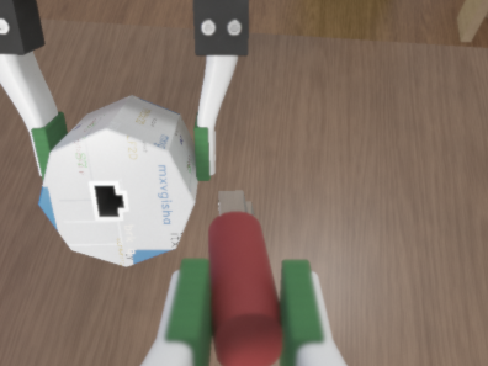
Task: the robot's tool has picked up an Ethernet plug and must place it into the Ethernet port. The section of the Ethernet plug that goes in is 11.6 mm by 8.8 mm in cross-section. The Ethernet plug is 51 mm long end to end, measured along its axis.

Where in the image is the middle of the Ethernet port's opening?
(106,201)
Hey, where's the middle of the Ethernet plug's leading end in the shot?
(231,209)
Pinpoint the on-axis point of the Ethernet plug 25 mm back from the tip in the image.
(238,261)
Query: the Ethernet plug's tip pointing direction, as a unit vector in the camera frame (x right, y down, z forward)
[-0.09, -0.48, 0.87]
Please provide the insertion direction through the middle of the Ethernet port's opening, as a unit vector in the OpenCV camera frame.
[-0.05, -0.48, 0.88]
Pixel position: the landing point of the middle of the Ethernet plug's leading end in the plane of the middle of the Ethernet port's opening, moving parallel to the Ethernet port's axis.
(230,174)
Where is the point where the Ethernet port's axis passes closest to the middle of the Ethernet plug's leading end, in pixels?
(86,240)
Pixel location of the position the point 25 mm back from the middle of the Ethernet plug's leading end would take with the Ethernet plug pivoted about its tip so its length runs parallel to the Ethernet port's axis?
(232,261)
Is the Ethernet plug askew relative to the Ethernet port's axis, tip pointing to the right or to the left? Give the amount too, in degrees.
3 degrees left
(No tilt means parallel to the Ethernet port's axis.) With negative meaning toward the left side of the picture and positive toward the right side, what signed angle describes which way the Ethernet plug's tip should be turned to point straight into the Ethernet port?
+3°
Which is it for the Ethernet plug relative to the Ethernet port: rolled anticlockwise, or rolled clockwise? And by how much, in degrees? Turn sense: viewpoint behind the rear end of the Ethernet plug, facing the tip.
0 degrees
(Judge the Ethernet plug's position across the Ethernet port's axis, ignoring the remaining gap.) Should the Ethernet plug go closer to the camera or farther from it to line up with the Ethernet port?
Farther
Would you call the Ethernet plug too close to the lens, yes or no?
Yes
